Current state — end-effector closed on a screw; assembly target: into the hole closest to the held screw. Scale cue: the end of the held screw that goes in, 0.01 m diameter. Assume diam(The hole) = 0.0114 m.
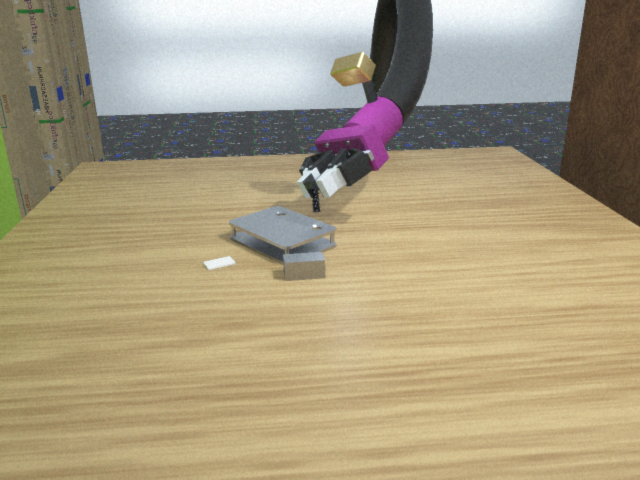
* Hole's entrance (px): (316, 227)
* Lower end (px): (316, 212)
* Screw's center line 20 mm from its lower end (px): (315, 194)
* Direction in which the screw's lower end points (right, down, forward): [0.08, 0.99, 0.11]
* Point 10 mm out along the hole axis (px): (316, 219)
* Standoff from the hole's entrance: 18.4 mm
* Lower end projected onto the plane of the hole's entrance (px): (316, 227)
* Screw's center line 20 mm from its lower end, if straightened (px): (316, 195)

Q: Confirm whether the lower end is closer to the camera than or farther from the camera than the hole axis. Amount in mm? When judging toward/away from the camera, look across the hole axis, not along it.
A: Unclear from this view: probably between 2.0 mm closer and 11.0 mm farther. I'd look again from closer, or from another side.

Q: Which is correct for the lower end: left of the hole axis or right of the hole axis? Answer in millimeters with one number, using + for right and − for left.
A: 0.3

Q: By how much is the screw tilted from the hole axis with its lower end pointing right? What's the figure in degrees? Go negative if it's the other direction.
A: 4

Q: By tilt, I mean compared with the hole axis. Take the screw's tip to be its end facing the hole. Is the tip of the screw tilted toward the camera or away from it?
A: toward
